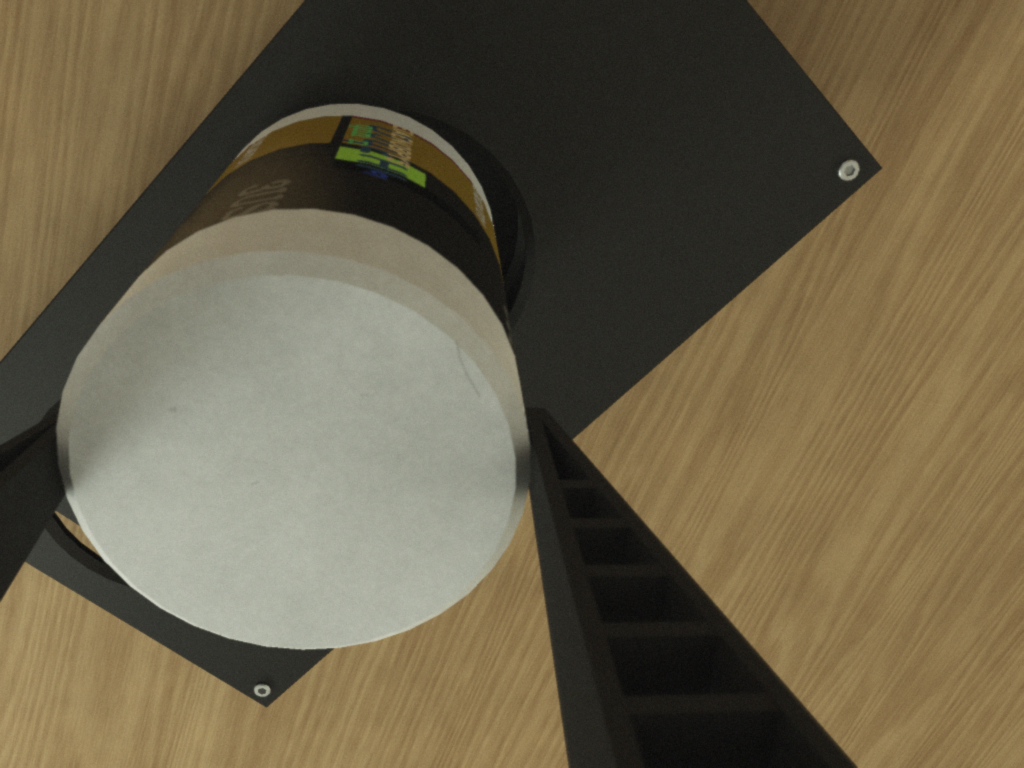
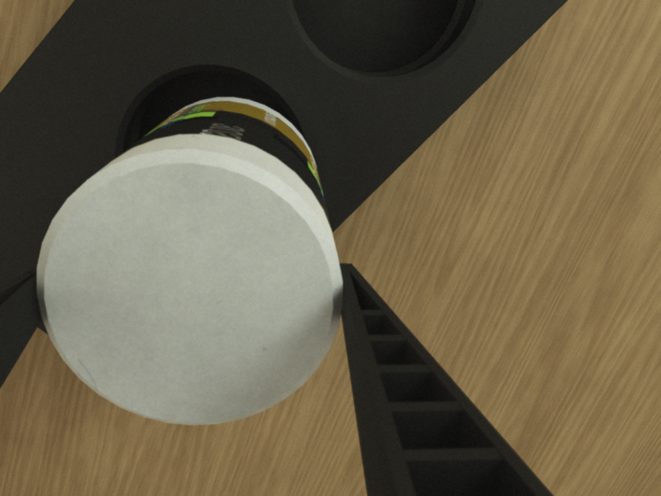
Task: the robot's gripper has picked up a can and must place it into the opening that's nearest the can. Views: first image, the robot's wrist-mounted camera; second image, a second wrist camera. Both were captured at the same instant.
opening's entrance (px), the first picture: (389,259)
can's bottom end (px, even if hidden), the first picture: (356,243)
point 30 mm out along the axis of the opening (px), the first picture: (381,314)
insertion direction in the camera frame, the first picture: [-0.07, -0.45, 0.89]
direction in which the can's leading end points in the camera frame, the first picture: [-0.07, -0.45, 0.89]
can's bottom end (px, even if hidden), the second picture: (231,185)
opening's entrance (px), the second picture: (213,164)
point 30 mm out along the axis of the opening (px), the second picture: (201,186)
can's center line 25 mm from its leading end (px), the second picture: (223,207)
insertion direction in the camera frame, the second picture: [-0.07, -0.34, 0.94]
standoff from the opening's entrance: 7 mm
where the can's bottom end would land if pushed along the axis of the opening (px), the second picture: (232,181)
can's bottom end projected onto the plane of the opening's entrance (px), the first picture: (359,233)

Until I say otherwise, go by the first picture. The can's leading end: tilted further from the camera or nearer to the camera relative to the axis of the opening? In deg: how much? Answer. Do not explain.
0.0 degrees

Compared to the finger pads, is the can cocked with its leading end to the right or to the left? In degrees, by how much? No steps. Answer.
0.0 degrees

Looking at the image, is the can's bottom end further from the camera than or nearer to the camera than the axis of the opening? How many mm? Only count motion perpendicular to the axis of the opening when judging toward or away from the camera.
4 mm nearer

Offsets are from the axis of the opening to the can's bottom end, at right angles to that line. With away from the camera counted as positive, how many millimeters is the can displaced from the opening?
-4 mm
